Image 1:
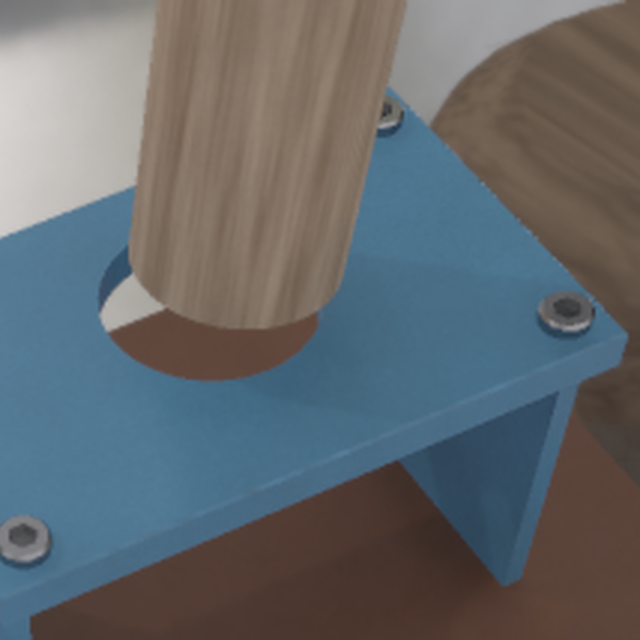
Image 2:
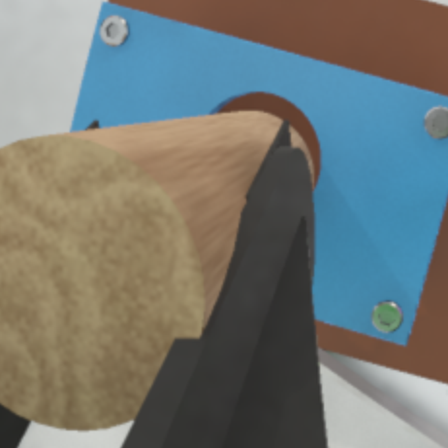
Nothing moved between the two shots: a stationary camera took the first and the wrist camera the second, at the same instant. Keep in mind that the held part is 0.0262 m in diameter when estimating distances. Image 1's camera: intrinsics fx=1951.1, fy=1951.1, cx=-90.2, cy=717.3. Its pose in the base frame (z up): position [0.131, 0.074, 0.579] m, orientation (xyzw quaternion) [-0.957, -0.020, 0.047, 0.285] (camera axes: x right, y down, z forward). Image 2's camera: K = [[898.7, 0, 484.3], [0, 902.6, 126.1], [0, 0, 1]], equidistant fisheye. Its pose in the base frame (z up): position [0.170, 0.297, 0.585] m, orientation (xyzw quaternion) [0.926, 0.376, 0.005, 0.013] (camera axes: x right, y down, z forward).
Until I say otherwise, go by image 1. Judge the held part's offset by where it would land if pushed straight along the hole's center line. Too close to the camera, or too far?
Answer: Too close.
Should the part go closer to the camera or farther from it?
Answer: Farther
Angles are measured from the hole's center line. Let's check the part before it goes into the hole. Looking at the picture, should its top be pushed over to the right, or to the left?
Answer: Left
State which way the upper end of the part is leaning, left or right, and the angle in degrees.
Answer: Right, 4 degrees
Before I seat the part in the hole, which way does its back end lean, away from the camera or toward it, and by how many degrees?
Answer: Away from the camera, by 4 degrees.
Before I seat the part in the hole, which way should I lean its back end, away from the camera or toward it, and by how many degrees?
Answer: Toward the camera, by 4 degrees.
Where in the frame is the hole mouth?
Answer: (210, 298)
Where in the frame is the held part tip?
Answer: (235, 256)
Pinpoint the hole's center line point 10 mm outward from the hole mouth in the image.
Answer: (214, 238)
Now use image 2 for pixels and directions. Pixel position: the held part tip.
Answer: (250, 175)
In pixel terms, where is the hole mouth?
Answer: (256, 158)
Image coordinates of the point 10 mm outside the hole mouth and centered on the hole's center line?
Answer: (243, 161)
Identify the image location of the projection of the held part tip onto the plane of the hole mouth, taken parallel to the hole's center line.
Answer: (260, 172)
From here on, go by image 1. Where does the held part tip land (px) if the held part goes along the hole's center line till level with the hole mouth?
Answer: (231, 306)
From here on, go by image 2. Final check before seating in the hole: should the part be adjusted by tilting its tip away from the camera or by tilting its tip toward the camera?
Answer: It should be adjusted by tilting its tip 6° toward the camera.
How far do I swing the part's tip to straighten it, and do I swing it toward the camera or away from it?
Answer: 6°, toward the camera
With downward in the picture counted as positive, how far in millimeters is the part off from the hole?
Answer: +3 mm
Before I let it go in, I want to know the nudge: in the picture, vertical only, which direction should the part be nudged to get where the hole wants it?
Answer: Up
